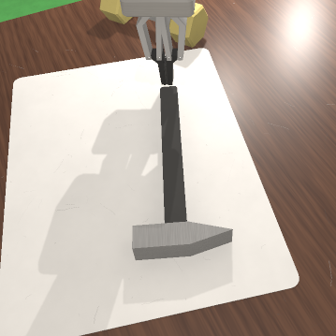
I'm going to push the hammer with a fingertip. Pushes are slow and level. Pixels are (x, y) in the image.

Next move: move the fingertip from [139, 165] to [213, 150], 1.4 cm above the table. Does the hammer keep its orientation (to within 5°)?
No.
